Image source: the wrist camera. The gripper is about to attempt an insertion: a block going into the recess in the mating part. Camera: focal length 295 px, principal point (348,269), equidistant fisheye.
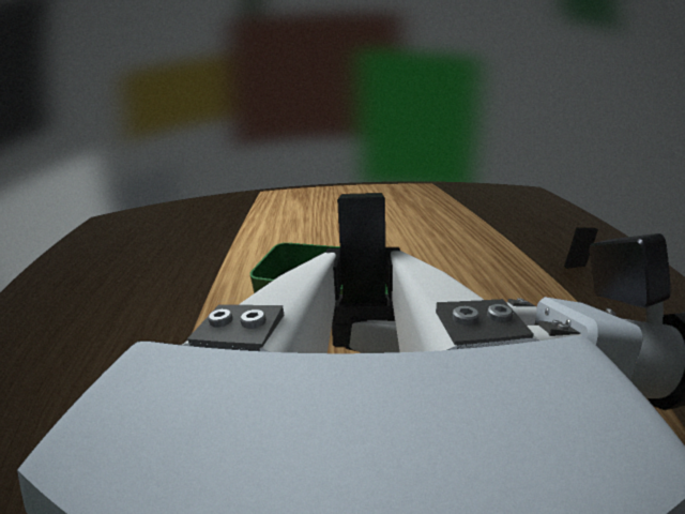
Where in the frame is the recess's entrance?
(364,299)

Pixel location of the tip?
(364,294)

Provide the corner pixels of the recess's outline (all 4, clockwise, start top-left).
(341,295), (387,294), (391,304), (336,305)

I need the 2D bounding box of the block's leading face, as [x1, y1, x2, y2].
[343, 286, 384, 303]

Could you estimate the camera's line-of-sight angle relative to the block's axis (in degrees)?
65°

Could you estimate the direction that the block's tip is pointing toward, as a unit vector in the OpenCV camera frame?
[0.04, 0.94, 0.34]

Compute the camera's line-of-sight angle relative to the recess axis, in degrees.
79°

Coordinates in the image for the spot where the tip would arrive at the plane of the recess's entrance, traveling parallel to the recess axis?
(364,301)

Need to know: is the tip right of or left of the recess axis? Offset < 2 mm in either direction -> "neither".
neither

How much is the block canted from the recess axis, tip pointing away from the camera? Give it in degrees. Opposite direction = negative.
+15

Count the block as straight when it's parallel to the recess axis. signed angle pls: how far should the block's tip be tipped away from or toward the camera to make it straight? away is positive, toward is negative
-15°

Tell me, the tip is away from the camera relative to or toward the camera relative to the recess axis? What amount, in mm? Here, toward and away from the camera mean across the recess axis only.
Can't tell exactly from this view: somewhere between 15.0 mm toward and 1.0 mm toward. I'd look again from closer, or from another side.
